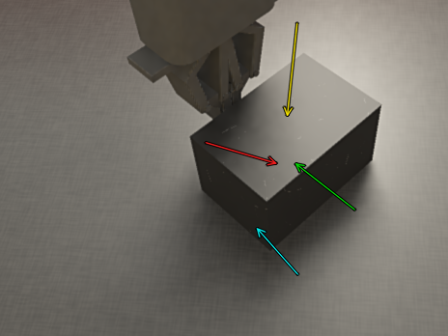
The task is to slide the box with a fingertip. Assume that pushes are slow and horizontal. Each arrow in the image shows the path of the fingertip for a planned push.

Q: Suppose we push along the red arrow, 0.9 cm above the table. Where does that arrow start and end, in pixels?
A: From (205, 142) to (275, 163)

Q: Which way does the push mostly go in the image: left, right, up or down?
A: right

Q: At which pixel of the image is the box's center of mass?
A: (287, 149)

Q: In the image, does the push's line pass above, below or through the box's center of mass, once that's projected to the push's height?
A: Through it

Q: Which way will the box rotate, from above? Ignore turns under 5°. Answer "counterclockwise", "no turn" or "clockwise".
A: no turn
